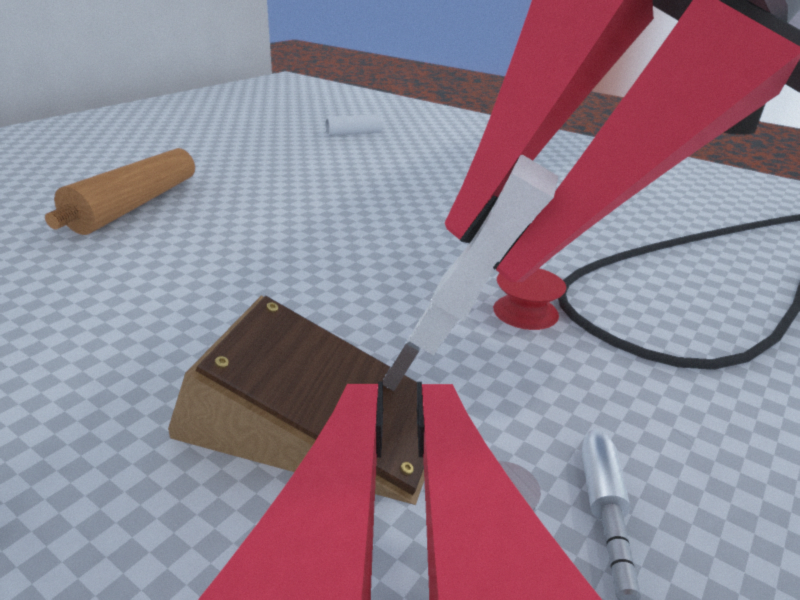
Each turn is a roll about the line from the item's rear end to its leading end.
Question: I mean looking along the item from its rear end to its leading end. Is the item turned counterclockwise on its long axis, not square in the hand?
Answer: Yes
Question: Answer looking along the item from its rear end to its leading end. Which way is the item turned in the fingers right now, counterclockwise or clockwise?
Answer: Counterclockwise
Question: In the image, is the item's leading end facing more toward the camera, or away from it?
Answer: Away
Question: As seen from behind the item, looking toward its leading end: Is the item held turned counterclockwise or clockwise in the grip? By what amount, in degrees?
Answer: 21° counterclockwise
